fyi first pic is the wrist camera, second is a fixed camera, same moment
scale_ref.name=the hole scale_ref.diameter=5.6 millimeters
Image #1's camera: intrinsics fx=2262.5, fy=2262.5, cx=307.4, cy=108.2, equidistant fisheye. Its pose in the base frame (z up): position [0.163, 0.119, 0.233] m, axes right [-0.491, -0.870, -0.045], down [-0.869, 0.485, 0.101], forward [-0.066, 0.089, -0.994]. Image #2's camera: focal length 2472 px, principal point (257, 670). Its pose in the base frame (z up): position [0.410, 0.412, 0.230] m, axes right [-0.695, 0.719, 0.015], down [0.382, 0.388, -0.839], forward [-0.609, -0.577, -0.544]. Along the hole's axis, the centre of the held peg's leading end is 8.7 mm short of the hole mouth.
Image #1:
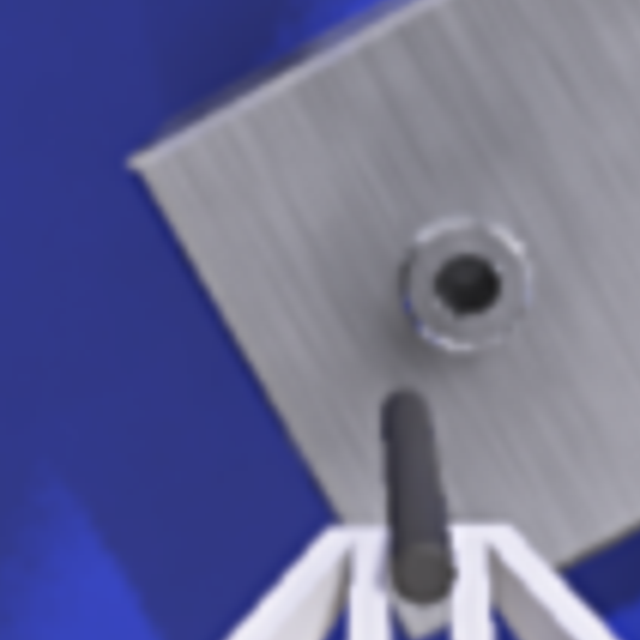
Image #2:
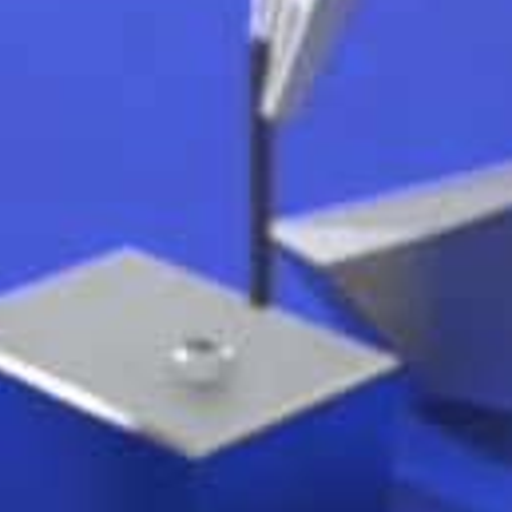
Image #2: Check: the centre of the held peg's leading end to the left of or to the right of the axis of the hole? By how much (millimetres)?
Right, 10.2 mm

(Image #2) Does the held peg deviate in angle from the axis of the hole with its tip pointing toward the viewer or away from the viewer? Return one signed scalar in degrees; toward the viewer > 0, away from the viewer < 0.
+1

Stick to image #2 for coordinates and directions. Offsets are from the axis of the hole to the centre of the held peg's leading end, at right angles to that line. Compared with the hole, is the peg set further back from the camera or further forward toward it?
Further forward

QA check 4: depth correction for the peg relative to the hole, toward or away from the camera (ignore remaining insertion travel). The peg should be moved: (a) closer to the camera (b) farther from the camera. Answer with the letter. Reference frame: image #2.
b
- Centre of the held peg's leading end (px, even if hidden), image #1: (405, 412)
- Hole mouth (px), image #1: (466, 286)
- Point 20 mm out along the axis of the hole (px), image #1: (473, 332)
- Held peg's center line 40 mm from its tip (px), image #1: (421, 546)
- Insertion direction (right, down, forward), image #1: [0.04, -0.10, 0.99]
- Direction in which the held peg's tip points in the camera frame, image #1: [0.02, -0.09, 1.00]
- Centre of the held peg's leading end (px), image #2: (260, 306)
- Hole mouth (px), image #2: (201, 344)
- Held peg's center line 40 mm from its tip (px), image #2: (259, 80)
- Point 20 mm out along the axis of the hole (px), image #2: (201, 238)
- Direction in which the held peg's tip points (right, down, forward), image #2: [0.00, 0.85, 0.52]
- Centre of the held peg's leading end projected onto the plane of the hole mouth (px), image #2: (259, 351)
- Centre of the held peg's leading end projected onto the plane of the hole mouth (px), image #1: (405, 389)

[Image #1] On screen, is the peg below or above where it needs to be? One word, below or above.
below
